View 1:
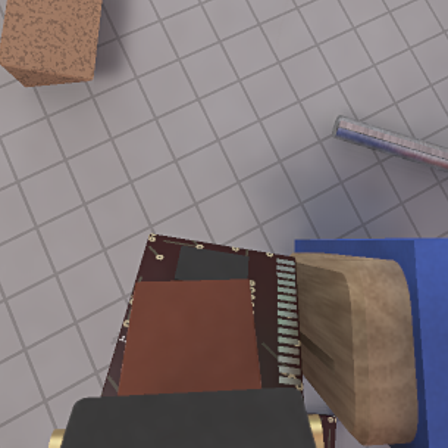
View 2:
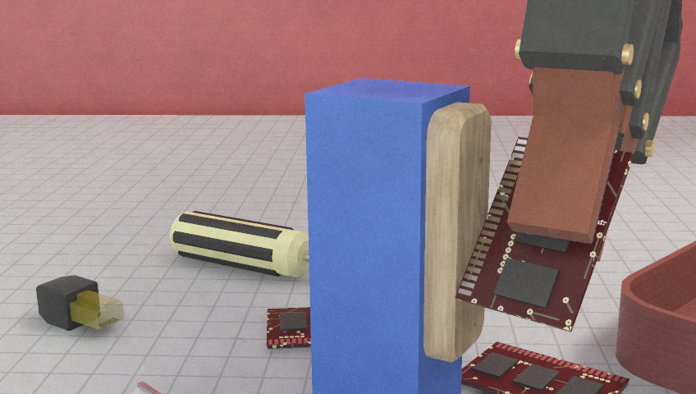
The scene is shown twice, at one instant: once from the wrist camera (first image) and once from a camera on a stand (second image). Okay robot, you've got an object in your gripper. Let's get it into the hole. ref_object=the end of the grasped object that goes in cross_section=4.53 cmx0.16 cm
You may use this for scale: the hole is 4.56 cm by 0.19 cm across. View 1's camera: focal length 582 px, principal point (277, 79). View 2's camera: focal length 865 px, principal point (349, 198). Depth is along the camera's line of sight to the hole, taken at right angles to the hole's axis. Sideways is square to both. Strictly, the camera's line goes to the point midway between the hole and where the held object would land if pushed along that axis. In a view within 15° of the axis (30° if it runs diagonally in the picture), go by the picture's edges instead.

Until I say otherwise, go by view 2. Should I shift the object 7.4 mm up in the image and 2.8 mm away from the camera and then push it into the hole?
Not yet. That move goes the wrong way. Swing the object's back end 3° up in the image and 9° away from the camera, pivoting on its leading end. Twist it 39° counterclockwise, as seen from its back end. Move the object 7.4 mm down in the image and 2.8 mm away from the camera. Then guide it straight in.
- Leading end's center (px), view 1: (299, 349)
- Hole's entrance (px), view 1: (306, 341)
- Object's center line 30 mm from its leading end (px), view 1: (125, 323)
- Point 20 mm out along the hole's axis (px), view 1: (197, 346)
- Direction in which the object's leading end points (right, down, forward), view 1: [0.98, 0.19, 0.09]
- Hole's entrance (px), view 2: (477, 244)
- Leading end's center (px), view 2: (488, 216)
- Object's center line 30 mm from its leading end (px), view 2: (601, 239)
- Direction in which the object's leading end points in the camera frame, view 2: [-0.77, -0.17, 0.62]
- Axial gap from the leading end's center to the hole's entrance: 2.6 mm
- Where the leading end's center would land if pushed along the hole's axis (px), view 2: (478, 214)
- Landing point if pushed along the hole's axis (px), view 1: (314, 348)
